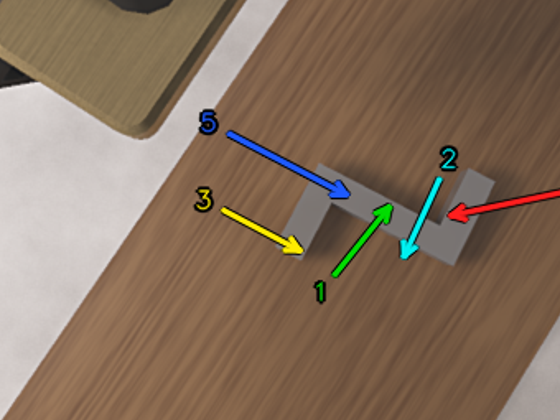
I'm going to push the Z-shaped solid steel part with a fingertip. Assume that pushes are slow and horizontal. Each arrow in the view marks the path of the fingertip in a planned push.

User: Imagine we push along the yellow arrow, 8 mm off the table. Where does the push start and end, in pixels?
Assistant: From (223, 210) to (299, 250)

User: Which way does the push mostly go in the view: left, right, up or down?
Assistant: right

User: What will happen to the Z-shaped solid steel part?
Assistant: It slides, and turns counterclockwise by about 10° (seen from above).
